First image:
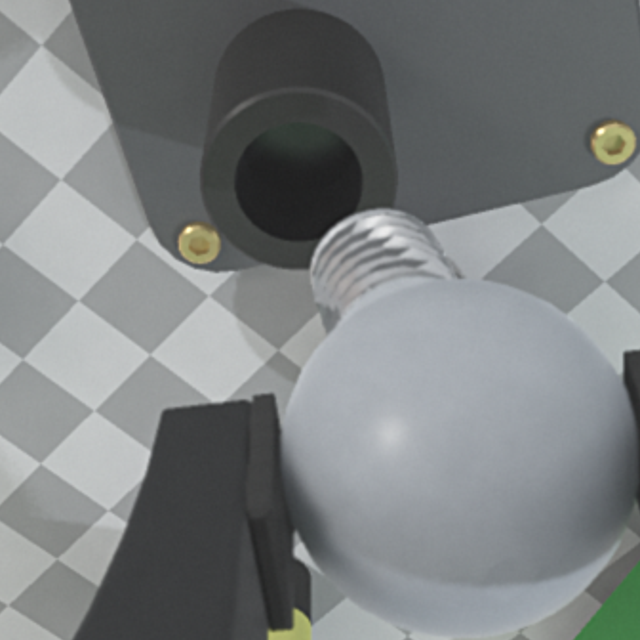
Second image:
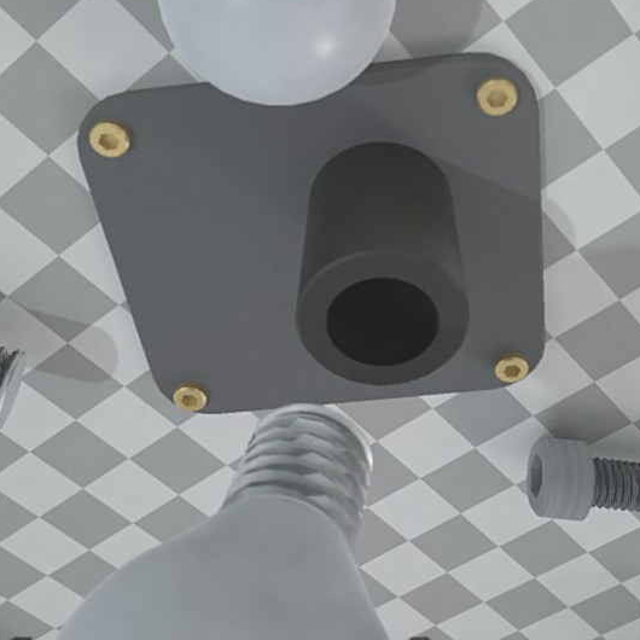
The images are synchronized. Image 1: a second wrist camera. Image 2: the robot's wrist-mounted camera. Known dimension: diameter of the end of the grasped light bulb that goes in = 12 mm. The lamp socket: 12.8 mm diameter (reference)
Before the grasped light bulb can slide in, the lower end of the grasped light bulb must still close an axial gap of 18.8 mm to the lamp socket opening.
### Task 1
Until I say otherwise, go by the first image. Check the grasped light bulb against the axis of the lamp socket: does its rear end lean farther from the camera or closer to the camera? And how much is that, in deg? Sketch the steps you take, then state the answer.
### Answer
If it were straight, the grasped light bulb would be seen about 28° from end-on
It's seen about 33° from end-on
Its rear end leans 33 - 28 = 5° farther from the camera, so its leading end points closer to the camera
So: 5 degrees farther
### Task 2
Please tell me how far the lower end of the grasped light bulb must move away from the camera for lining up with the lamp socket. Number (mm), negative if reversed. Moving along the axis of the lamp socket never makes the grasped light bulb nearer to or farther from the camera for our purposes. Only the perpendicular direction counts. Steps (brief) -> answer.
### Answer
The first image: leading end at x=374, y=266, lamp socket at x=298, y=183
The second image: leading end at x=313, y=449, lamp socket at x=382, y=323
Let g be the gap along the axis, d the offset away from the first image's camera, and s the offset to the right in the first image
s ≈ 6.7 mm
In the first image it looks 7.1 mm out along the axis: 0.41 g + 0.91 d - 0.05 s = 7.1
In the second image it looks 11.7 mm out along the axis: 0.64 g - 0.76 d - 0.08 s = 11.7
Solving: g = 18.8 mm, d = -0.3 mm
So: 0.3
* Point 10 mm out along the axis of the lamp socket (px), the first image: x=298, y=227
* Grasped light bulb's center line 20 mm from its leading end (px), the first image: x=432, y=400
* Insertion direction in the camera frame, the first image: [0.00, -0.52, 0.86]
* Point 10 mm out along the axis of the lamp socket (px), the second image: x=383, y=386
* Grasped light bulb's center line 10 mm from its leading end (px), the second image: x=285, y=533
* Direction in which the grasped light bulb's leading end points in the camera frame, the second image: [0.17, -0.43, 0.89]
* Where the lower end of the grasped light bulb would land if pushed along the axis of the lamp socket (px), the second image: x=322, y=320
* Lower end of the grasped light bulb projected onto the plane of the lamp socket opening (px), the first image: x=366, y=178
